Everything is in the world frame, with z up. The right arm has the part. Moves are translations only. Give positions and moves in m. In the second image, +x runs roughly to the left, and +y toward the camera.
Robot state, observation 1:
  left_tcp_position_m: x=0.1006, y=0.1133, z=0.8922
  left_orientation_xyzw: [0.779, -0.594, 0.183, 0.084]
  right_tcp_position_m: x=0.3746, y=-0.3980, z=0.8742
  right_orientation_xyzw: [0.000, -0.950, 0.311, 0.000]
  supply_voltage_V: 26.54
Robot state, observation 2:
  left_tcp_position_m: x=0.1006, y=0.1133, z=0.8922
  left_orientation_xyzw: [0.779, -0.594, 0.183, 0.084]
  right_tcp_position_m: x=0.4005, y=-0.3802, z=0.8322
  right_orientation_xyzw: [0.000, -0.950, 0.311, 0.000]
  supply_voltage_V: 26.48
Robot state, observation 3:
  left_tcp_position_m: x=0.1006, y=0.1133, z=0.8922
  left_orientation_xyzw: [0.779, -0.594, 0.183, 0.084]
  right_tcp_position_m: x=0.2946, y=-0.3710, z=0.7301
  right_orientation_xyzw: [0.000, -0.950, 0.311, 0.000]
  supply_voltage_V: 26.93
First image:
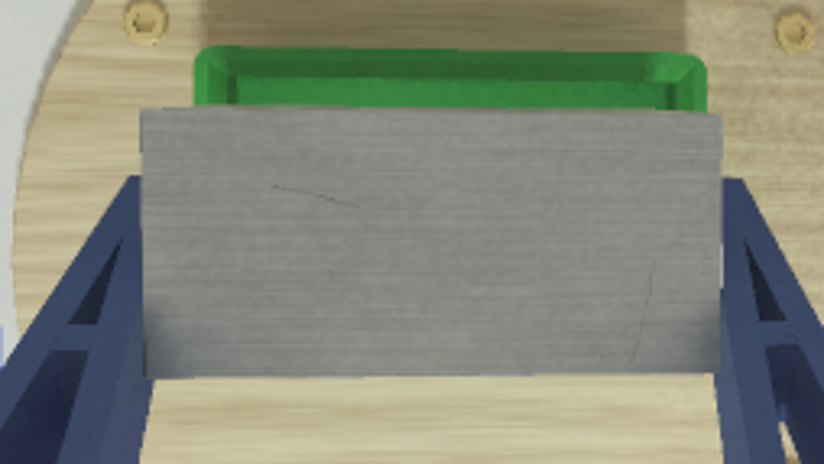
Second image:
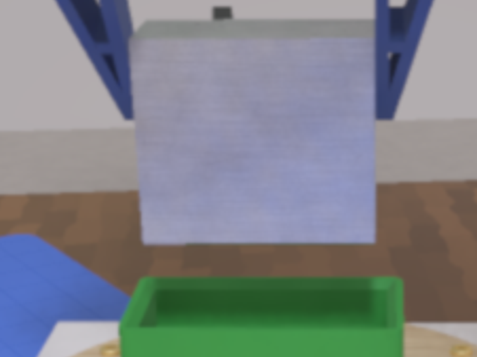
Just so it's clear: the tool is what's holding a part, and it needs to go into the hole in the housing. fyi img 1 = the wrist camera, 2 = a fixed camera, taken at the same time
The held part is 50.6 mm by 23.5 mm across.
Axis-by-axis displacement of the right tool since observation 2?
x=-0.1059, y=0.0092, z=-0.1021
